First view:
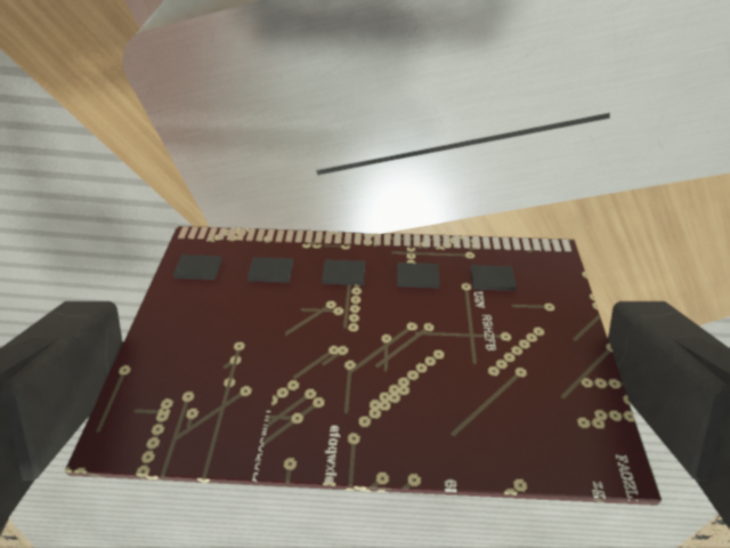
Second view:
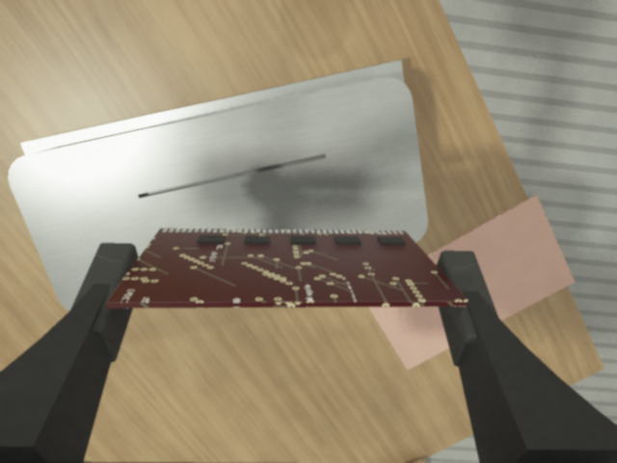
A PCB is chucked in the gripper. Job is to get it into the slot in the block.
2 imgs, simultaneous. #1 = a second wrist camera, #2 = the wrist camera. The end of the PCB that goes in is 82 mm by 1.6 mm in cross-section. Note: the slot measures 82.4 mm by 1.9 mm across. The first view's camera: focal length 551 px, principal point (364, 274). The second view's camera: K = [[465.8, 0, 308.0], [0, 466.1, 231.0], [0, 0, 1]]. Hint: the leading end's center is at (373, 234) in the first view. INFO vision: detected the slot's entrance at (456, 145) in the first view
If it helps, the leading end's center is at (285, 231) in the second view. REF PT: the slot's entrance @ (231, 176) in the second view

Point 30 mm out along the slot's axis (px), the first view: (467, 210)
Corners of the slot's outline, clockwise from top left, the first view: (320, 169), (604, 113), (603, 119), (322, 174)
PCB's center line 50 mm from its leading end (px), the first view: (359, 462)
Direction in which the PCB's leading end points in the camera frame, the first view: [0.05, -0.70, 0.71]
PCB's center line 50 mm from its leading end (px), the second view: (292, 297)
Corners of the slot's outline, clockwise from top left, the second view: (141, 193), (321, 154), (322, 158), (142, 197)
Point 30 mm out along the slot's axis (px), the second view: (223, 192)
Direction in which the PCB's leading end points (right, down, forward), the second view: [-0.08, -0.31, 0.95]
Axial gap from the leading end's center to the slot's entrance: 49.3 mm
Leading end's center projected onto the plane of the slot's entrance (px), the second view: (284, 195)
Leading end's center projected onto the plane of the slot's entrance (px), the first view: (375, 117)
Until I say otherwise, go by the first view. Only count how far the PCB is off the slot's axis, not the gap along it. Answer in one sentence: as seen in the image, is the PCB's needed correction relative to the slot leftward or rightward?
Its needed correction is rightward.
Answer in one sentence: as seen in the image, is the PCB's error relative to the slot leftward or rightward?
Its error is leftward.
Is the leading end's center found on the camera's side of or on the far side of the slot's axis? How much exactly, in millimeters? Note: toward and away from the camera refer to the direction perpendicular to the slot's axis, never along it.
Camera's side, 11.2 mm
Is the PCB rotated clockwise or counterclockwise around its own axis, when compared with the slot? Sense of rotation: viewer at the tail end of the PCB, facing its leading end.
Clockwise
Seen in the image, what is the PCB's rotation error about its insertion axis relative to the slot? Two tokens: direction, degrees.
clockwise 14
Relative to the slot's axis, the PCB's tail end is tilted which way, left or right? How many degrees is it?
Left, 1°
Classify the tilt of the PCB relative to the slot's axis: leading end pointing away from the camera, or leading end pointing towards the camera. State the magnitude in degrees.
0°
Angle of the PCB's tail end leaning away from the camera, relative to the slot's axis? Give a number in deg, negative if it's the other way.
0
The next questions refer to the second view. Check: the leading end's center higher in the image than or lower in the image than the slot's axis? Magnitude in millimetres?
Lower, 9.0 mm
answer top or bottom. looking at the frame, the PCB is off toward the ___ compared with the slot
bottom
